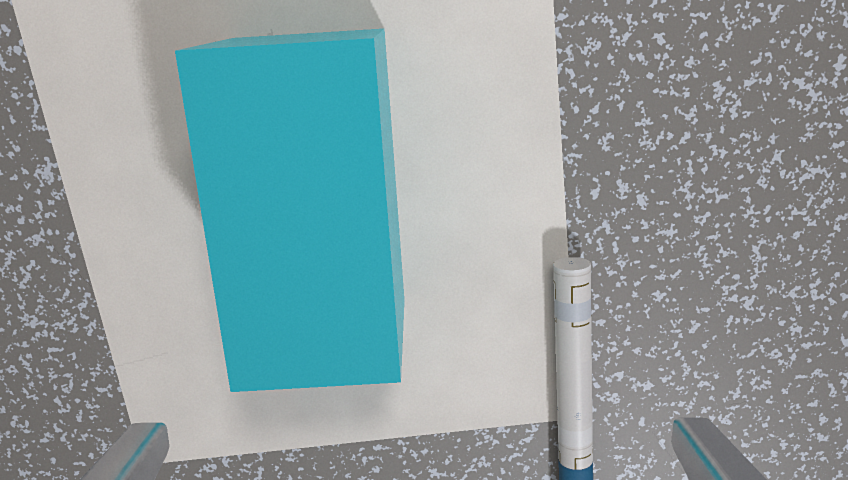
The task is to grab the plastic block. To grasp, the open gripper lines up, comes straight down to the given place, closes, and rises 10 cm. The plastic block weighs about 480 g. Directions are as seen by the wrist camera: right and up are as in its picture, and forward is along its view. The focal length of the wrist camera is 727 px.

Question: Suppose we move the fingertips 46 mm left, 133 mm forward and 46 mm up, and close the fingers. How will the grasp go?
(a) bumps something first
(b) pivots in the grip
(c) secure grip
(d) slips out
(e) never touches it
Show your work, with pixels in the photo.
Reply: Open fingertips: [170, 212] and [422, 210]
Their height above the table: 48 mm
Way in: clear.
The fingers overlap it by 26 mm from their tips.
Width at the pads: 60 mm
Once gripped, the pads press on it head-on.
Weight: about 480 g
Center of mass: [311, 199], 2 mm horizontally from the middle of where it's gripped
The pads can hold that.
Answer: c
